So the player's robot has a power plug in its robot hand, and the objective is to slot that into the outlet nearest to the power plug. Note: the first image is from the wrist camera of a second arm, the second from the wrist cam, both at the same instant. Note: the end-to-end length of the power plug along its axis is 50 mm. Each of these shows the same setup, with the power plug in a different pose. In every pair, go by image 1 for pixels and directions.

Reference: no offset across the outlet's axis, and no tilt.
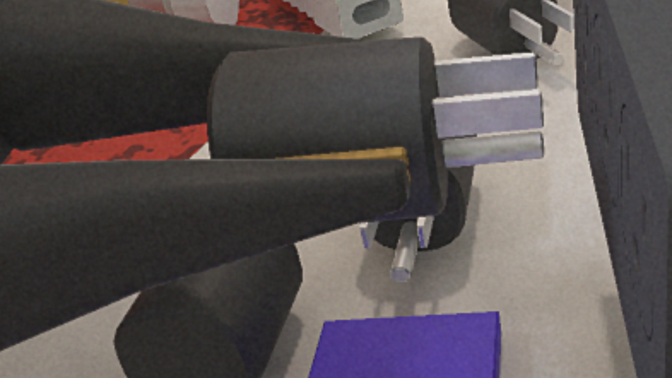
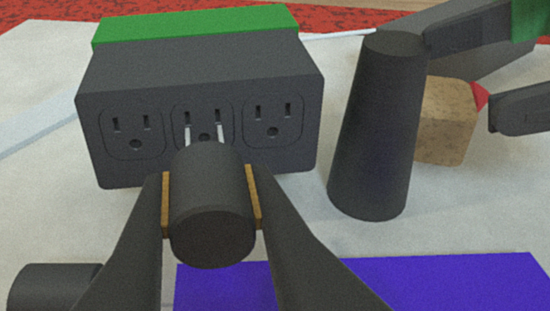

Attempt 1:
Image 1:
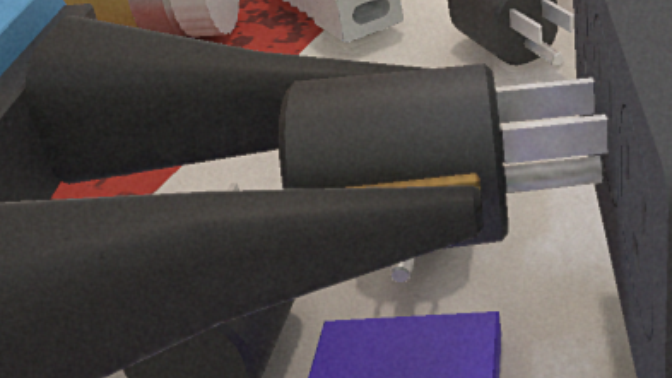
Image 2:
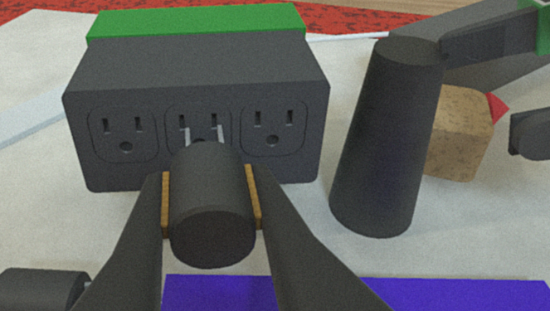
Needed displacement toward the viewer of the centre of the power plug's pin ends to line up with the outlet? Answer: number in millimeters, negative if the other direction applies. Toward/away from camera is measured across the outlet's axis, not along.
0.7
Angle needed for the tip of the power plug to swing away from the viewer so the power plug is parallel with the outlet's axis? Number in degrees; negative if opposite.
-2
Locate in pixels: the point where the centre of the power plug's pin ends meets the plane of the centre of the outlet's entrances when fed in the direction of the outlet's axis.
(607, 139)
